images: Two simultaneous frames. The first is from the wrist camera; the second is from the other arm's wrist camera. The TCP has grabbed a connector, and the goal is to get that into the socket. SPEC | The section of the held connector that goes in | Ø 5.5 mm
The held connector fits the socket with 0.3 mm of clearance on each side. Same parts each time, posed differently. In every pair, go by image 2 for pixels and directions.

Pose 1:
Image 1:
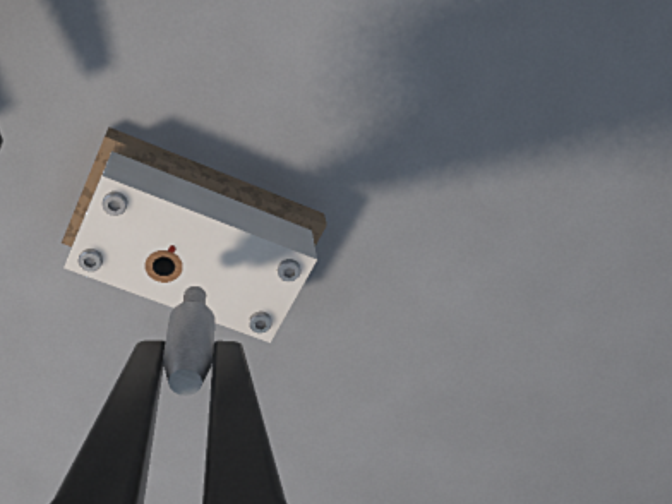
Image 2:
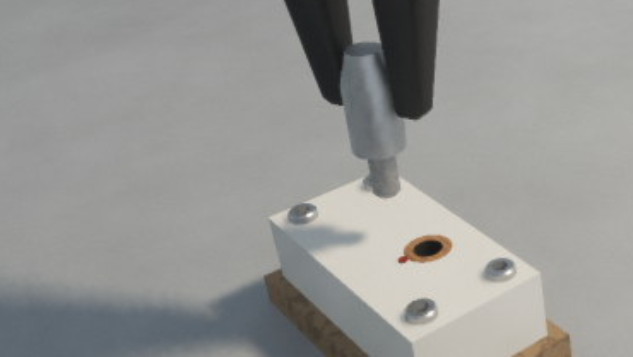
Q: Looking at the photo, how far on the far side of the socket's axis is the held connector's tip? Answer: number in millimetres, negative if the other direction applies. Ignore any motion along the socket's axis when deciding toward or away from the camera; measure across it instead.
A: 6.5
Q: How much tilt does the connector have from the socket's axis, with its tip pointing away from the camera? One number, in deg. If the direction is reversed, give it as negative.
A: 0
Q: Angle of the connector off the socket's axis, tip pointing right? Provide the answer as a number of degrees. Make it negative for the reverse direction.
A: -1

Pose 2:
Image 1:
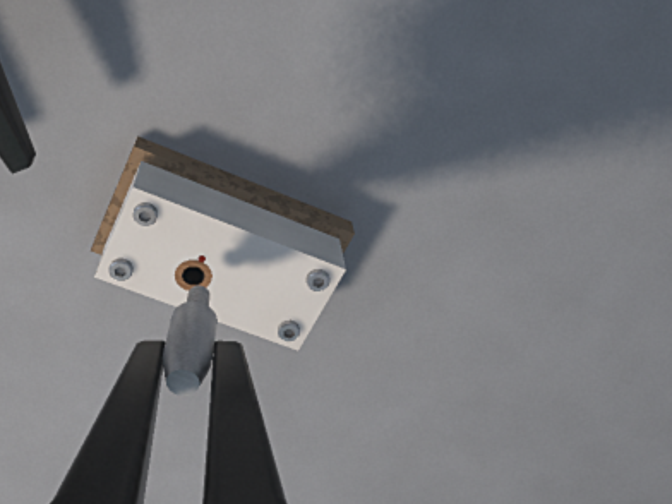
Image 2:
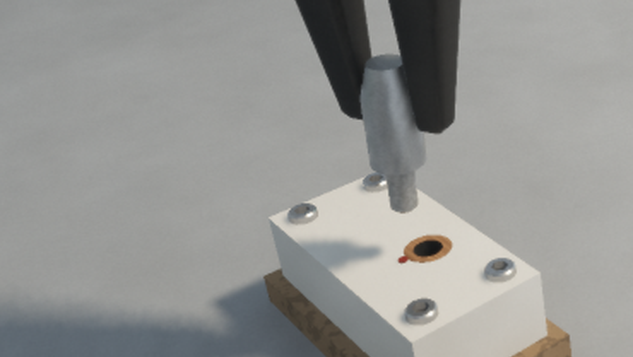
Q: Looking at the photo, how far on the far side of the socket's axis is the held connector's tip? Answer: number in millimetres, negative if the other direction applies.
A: 0.0
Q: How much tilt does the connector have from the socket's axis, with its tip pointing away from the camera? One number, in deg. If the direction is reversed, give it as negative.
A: 2
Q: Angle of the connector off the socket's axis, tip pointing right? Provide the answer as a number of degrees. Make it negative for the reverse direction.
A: -2

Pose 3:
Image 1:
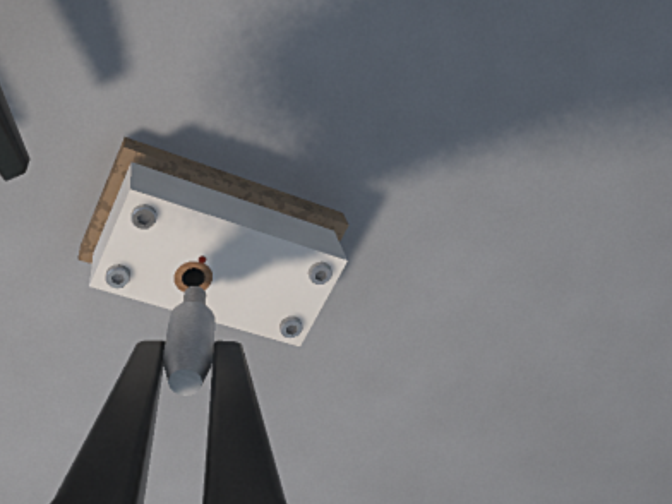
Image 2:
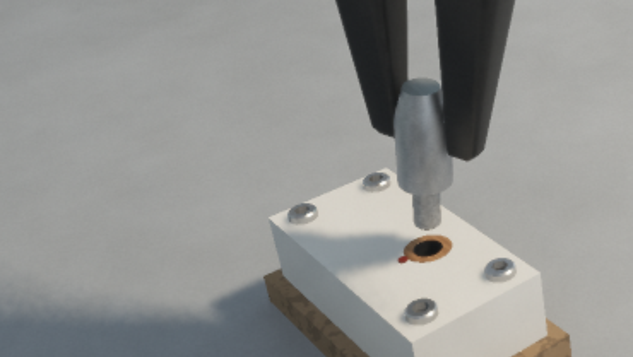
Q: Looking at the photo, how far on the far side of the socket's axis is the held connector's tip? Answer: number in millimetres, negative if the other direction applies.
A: 1.1
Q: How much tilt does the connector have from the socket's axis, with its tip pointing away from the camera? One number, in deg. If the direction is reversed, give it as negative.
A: 5
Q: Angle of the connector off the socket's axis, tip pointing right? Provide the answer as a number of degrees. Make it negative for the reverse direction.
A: -5

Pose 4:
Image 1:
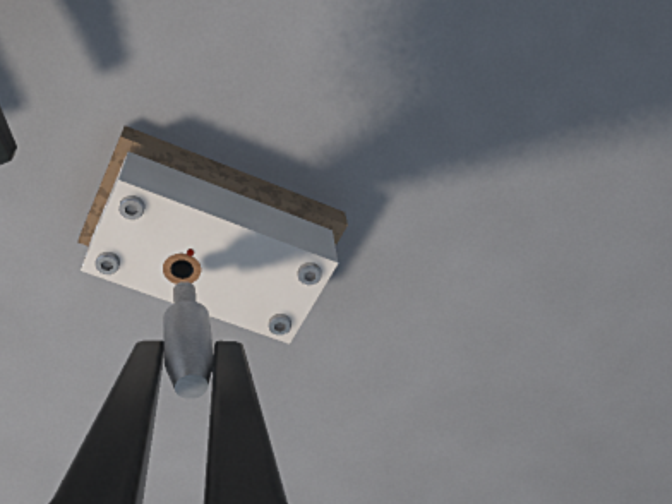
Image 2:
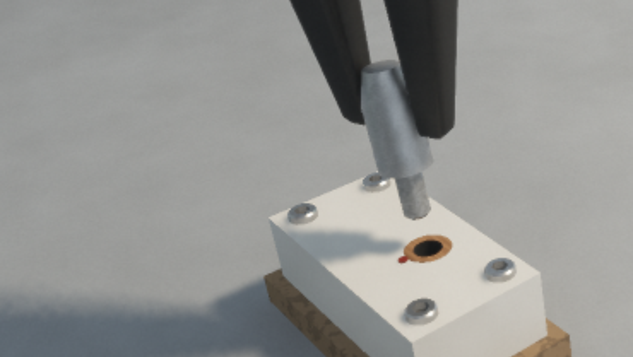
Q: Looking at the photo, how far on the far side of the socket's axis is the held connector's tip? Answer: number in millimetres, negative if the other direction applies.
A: 0.9
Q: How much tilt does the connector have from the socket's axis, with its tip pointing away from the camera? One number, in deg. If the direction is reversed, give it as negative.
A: -7
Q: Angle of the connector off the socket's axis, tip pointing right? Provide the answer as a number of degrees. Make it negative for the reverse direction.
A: 4

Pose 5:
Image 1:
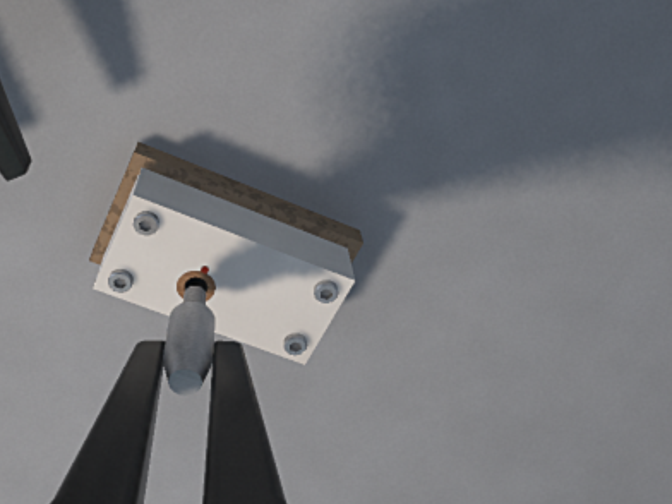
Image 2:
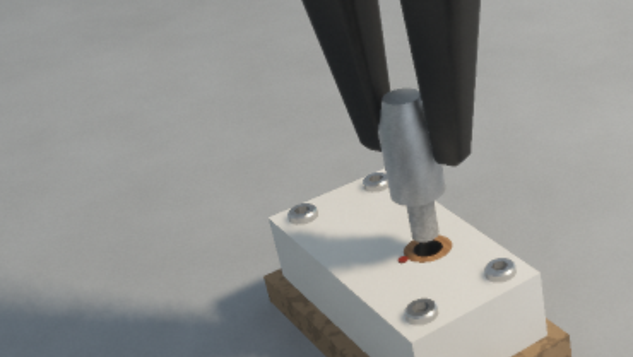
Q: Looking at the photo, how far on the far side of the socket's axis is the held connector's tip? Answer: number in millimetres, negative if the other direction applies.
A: 0.0
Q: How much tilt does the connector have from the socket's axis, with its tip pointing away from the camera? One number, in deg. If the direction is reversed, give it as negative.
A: 0
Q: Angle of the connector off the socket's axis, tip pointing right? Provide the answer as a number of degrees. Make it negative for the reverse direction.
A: 0

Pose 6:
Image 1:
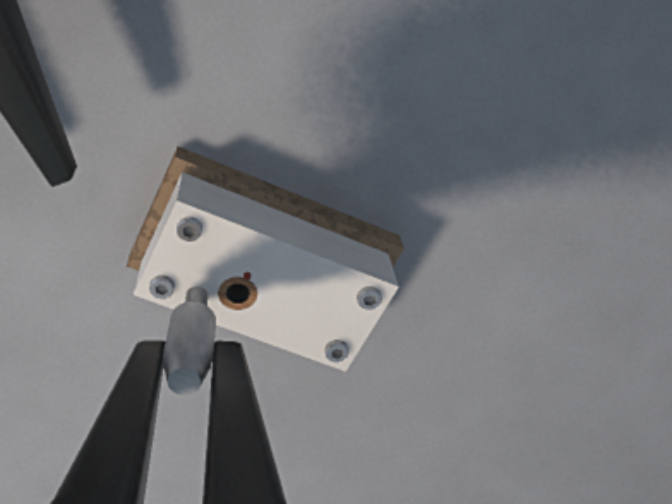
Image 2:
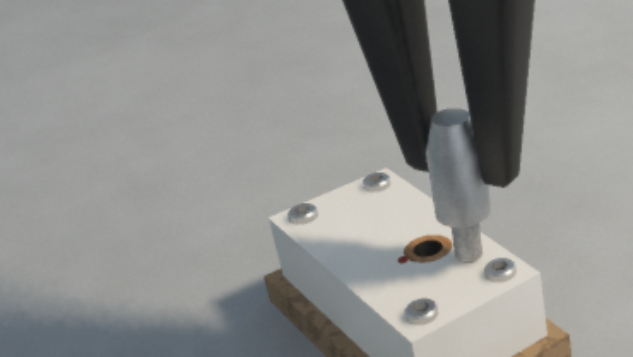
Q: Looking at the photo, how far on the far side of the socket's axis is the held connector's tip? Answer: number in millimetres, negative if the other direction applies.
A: -6.3
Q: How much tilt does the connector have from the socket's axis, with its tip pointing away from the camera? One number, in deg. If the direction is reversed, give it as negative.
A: 1
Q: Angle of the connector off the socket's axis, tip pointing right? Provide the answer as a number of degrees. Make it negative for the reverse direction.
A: -1
